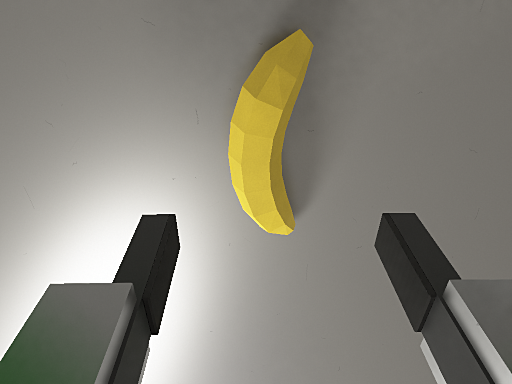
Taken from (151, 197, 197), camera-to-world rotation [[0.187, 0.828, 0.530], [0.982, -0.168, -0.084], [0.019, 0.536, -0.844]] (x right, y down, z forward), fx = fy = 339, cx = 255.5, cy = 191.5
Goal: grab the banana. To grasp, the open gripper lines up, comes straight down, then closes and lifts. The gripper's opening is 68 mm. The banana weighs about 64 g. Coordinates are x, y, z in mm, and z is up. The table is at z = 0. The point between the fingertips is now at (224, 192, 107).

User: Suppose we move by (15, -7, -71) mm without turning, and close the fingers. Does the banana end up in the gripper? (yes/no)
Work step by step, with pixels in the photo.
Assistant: Open fingertips: (197, 171) and (322, 171)
Their height above the table: 36 mm
Way in: clear.
Between the pads: nothing. They close 9 mm short of it.
Answer: no

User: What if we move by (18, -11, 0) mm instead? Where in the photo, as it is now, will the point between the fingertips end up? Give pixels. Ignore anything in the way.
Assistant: (257, 272)

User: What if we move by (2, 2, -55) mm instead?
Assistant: (275, 160)
